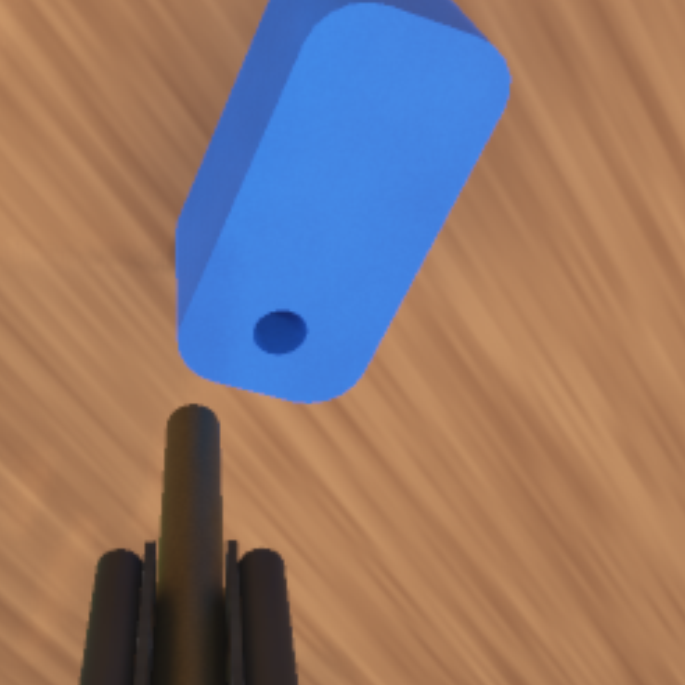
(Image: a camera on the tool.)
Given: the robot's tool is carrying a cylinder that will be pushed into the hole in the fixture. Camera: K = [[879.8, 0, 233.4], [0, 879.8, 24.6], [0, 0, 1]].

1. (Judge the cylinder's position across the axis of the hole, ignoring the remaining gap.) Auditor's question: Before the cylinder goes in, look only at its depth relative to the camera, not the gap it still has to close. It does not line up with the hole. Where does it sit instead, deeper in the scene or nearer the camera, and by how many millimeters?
Nearer the camera, 9.1 mm
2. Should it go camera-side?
No.
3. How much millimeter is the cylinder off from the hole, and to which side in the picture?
13.5 mm to the left
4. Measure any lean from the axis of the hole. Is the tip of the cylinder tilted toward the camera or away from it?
away
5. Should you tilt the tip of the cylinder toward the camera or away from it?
toward
